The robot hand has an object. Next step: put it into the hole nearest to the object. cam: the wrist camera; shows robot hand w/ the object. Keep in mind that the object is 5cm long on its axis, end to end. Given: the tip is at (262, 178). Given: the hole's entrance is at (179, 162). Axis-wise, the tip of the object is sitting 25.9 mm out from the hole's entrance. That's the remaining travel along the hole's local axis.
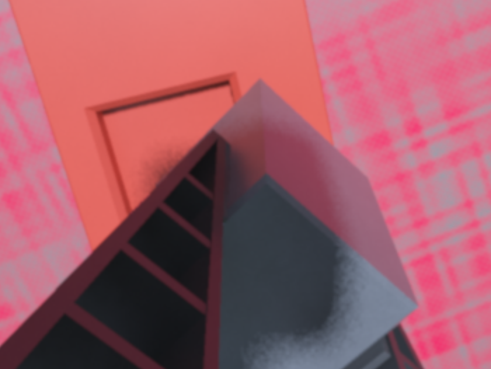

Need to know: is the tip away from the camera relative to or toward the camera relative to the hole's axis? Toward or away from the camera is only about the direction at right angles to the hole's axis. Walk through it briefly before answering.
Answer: Tip at (262, 178), hole at (179, 162)
Gap along the axis ≈ 25.9 mm
Pushed straight in, it lands at (253, 145)
Its miss has a component of 10.2 px toward the camera
Scale that way ≈ 3.8 px/mm
Offset = 10.2 / 3.8 = 2.7 mm
So: toward
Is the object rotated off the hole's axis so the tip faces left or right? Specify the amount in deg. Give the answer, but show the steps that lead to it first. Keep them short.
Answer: Tip at (262, 178)
50 mm back along its center line: (268, 312)
If it were straight, that would be at (291, 287)
The difference has a component of 23.9 px left
At about 6.66 px/mm, that's 23.9 / 6.66 = 3.6 mm
Its back end leans asin(3.6 / 50) = 4° that way, so its tip points right
So: 4° right
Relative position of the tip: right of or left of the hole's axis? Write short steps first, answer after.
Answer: Tip at (262, 178), hole at (179, 162)
Gap along the axis ≈ 25.9 mm
Pushed straight in, it lands at (253, 145)
Its miss has a component of 74.6 px right
Scale that way ≈ 3.97 px/mm
Offset = 74.6 / 3.97 = 18.8 mm
So: right
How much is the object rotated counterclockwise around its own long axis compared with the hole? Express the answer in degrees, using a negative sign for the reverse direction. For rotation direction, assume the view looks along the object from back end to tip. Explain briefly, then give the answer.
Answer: Across its tip, its midline runs from (214, 224) to (312, 130)
Matched to the hole, that would run from (193, 193) to (331, 164)
So it's rolled about 34° counterclockwise
So: 34
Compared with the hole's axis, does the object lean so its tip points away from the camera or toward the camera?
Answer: toward
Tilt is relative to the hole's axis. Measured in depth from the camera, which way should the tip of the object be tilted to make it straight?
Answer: Away from the camera
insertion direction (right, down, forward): [-0.07, -0.31, 0.95]
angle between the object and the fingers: 0°
